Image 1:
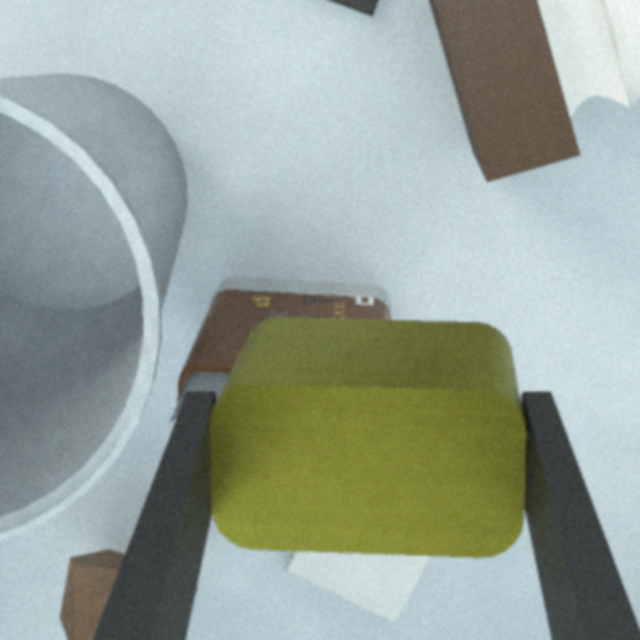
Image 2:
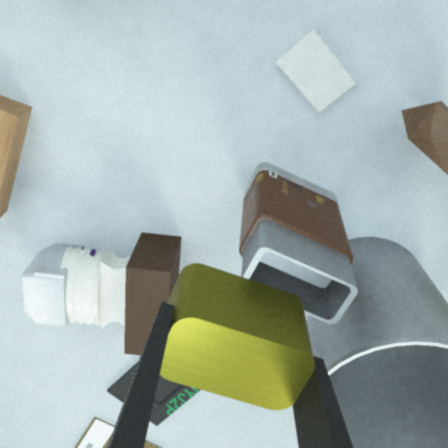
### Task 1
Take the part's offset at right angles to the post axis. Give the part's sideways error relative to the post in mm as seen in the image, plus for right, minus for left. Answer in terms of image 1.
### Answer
+13.8 mm
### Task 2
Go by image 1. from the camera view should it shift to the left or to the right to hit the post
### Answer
to the left
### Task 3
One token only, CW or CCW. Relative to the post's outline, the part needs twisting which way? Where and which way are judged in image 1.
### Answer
CW
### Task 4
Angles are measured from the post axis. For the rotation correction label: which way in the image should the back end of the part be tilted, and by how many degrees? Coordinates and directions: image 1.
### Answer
Right, 3.7°
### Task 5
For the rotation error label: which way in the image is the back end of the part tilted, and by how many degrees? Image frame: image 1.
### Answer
Left, 3.7°
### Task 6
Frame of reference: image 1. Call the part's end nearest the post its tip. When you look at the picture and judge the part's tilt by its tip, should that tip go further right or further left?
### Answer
The tip should go further left.
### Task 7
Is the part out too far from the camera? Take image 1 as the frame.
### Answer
No
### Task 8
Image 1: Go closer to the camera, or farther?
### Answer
Farther.
